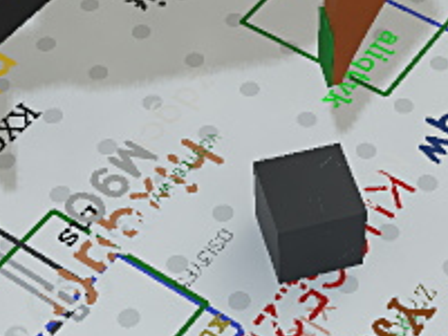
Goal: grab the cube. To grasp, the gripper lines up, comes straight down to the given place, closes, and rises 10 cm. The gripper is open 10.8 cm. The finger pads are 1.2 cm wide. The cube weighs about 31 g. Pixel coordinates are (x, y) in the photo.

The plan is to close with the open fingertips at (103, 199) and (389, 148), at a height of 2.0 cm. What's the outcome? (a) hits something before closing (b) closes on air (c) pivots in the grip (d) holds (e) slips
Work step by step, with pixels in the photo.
Way in: clear.
The fingers overlap it by 1.3 cm from their tips.
They meet a corner or a slope.
That's too steep for friction to hold.
Answer: e
